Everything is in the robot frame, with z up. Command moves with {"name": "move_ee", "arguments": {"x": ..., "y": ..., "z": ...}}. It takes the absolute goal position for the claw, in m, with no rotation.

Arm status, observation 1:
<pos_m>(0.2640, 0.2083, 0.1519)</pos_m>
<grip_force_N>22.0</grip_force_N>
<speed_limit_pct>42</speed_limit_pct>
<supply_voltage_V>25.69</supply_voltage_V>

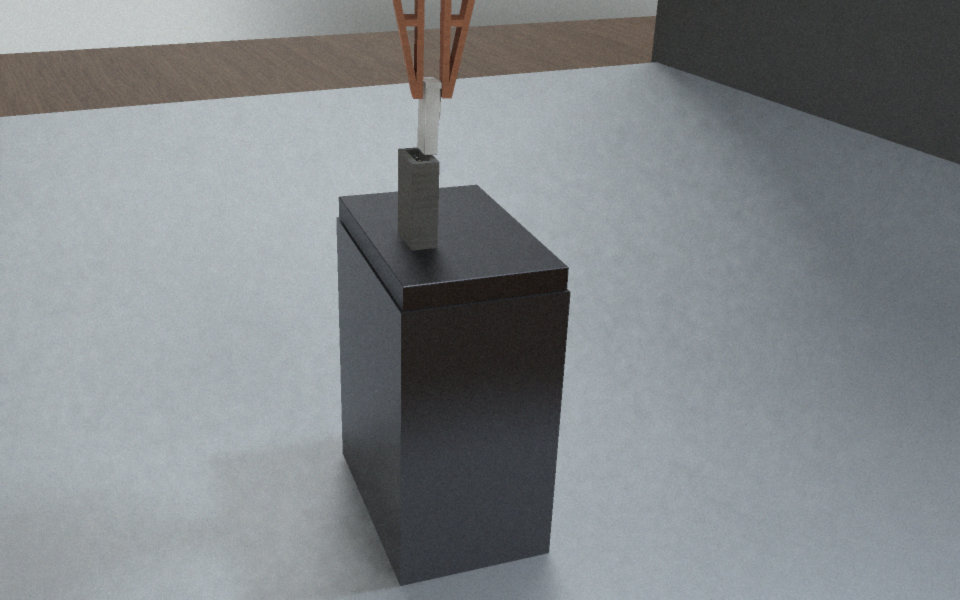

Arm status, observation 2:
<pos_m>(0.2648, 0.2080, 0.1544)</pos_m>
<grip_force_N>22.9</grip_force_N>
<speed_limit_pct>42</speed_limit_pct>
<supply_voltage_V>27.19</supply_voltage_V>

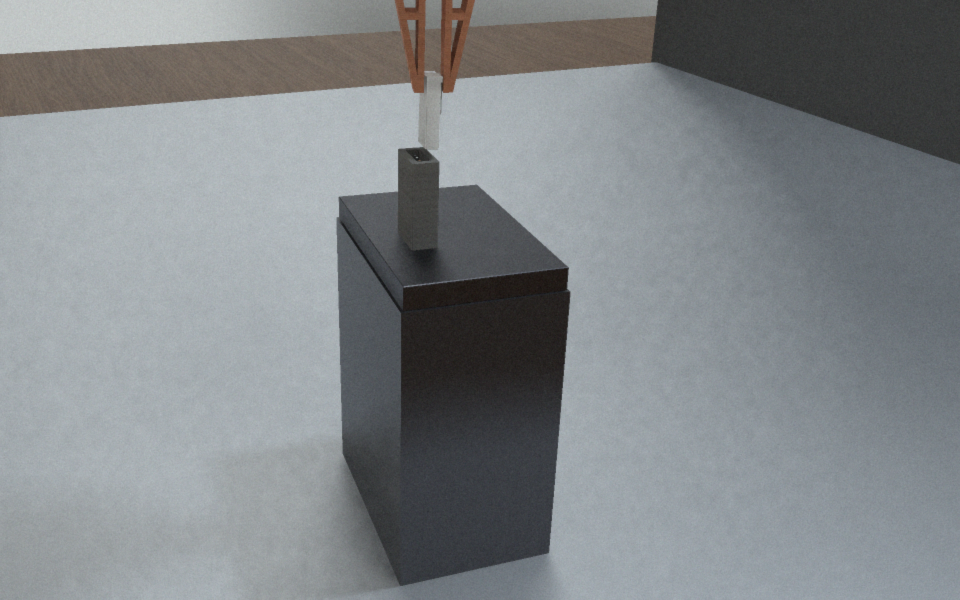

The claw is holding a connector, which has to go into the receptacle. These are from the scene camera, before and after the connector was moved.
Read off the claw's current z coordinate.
0.1544 m

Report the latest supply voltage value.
27.19 V

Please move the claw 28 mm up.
{"name": "move_ee", "arguments": {"x": 0.2648, "y": 0.2080, "z": 0.1824}}
